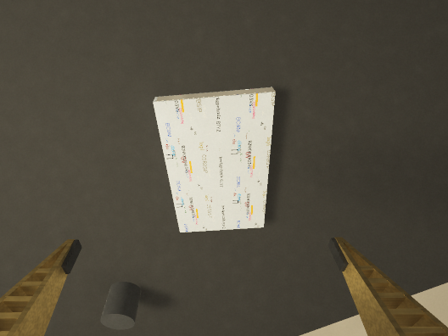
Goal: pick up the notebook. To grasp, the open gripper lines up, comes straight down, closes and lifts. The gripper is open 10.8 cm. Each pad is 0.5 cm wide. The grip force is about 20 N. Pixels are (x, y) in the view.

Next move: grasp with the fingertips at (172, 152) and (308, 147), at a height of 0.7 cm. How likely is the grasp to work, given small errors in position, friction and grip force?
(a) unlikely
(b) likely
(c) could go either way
a
